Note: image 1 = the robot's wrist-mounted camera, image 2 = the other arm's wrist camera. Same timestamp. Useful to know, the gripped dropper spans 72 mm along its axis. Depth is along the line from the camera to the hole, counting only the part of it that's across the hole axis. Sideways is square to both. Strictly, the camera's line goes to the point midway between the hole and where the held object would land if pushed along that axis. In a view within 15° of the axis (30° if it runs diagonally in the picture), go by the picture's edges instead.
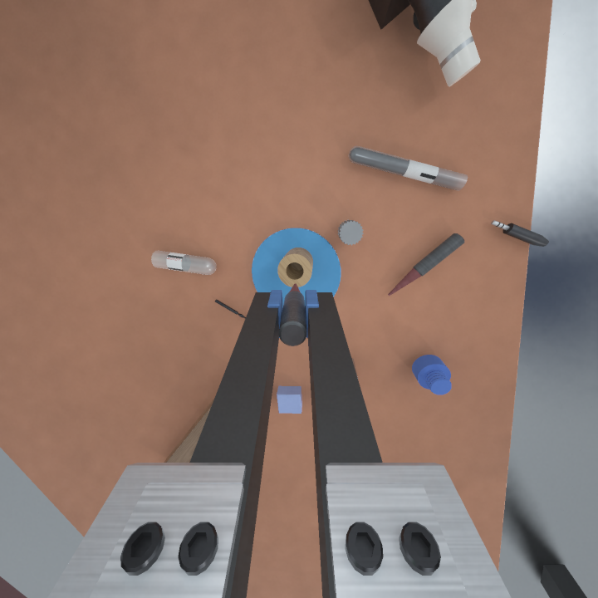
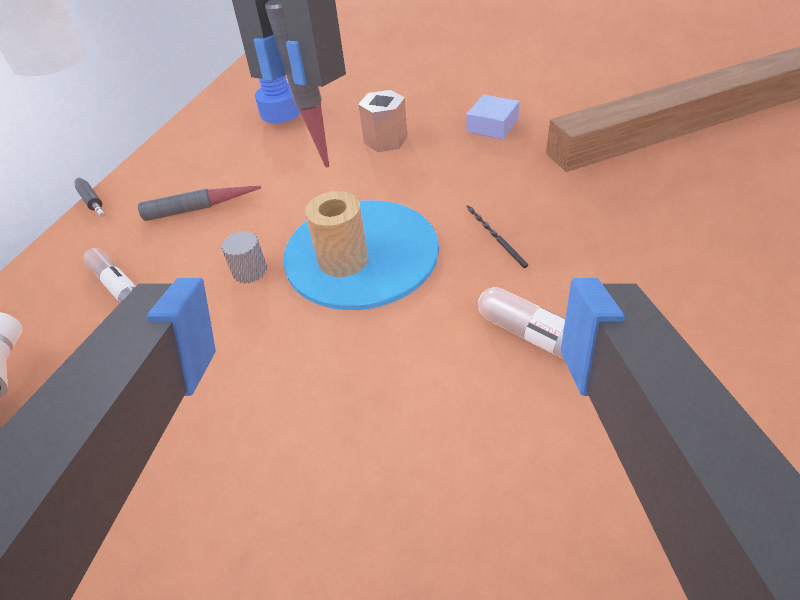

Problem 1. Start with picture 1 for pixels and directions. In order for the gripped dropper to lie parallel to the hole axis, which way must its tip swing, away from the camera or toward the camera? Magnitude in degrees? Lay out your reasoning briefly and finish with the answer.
If it were straight, the gripped dropper would be seen about 18° from end-on
It's seen about 16° from end-on
Its back end leans 18 - 16 = 2° toward the camera, so its tip points away from the camera
Answer: Toward, 2°

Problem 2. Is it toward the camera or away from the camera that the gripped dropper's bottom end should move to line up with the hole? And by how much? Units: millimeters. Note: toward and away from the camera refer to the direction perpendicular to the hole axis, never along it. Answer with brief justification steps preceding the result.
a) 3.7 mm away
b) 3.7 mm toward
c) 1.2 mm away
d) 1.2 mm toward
Picture 1: tip at [295, 284], hole at [294, 271]
Picture 2: tip at [327, 166], hole at [332, 207]
Let g be the gap along the axis, d the offset away from picture 1's camera, and s the offset to the right in picture 1
s ≈ 4.0 mm
In picture 1 it looks 8.5 mm out along the axis: 0.26 g + 0.96 d - 0.04 s = 8.5
In picture 2 it looks 18.9 mm out along the axis: 0.8 g + 0.26 d + 0.54 s = 18.9
Solving: g = 19.7 mm, d = 3.7 mm
Answer: b

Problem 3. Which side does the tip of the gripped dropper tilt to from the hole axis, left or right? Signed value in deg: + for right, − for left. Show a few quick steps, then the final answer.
Tip at [295, 284]
50 mm back along its center line: [293, 313]
If it were straight, that would be at [285, 314]
The difference has a component of 7.6 px right
At about 2.03 px/mm, that's 7.6 / 2.03 = 3.7 mm
Its back end leans asin(3.7 / 50) = 4° that way, so its tip points left
Answer: -4
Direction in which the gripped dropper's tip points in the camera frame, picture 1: [0.00, -0.34, 0.94]
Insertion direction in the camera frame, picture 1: [0.09, -0.35, 0.93]
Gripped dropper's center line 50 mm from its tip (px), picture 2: [296, 58]
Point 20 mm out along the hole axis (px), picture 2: [325, 172]
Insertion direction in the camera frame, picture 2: [0.08, 0.68, 0.73]
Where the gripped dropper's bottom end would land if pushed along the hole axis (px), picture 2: [334, 200]
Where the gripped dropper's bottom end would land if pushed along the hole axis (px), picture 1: [297, 277]
